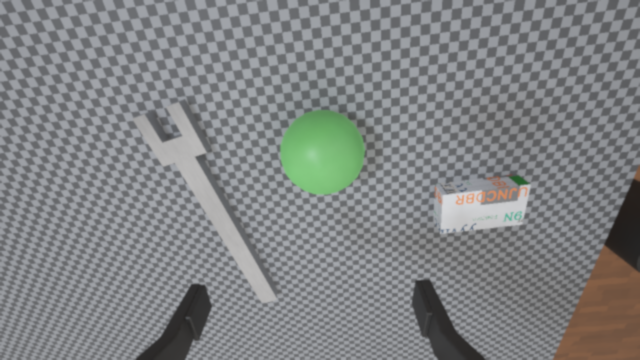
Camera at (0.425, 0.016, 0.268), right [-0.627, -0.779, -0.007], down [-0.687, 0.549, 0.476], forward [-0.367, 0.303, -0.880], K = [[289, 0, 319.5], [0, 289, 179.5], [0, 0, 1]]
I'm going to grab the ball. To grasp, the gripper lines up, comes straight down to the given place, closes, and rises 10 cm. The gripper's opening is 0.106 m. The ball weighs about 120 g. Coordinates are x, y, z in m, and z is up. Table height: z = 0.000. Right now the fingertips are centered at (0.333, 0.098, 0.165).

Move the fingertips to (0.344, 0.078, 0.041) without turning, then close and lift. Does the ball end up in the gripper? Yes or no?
Yes

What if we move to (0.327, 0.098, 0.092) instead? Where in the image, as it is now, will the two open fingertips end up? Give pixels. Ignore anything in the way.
(248, 219) and (390, 216)

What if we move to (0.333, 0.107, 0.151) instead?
(206, 282) and (392, 278)

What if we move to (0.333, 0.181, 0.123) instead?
(154, 296) and (297, 294)

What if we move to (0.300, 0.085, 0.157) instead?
(273, 305) and (460, 302)

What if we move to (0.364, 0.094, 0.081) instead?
(219, 176) and (364, 172)

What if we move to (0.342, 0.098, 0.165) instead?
(196, 286) and (404, 282)

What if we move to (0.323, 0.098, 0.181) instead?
(213, 335) and (433, 331)
